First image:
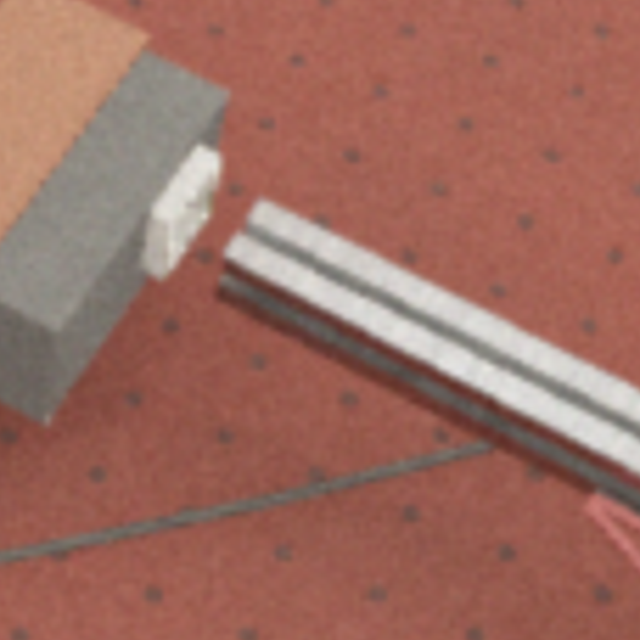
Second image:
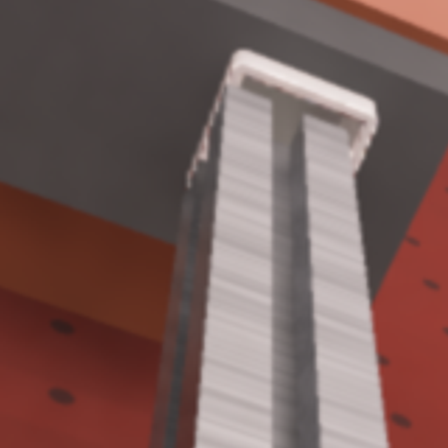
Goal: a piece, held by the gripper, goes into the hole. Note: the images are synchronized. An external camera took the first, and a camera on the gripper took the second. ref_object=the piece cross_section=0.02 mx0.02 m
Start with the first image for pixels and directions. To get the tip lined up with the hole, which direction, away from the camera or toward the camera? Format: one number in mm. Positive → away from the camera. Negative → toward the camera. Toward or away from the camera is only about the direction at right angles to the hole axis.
5.0

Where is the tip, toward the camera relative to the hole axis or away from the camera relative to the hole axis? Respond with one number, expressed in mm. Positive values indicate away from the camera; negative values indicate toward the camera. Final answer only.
-5.0
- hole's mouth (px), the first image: (192, 218)
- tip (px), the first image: (237, 248)
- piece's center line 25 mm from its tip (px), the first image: (326, 295)
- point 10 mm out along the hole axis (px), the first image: (226, 236)
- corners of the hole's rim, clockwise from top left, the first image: (216, 165), (206, 213), (167, 270), (176, 223)
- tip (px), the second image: (264, 165)
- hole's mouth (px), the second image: (280, 158)
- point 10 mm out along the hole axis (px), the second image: (280, 181)
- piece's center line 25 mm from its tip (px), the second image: (263, 230)
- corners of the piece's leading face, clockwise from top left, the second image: (227, 83), (347, 130), (298, 241), (183, 198)
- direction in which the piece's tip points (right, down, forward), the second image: [0.00, -0.59, 0.81]
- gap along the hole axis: 14.7 mm
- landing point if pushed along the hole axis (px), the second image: (264, 132)
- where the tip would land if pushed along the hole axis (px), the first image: (185, 222)
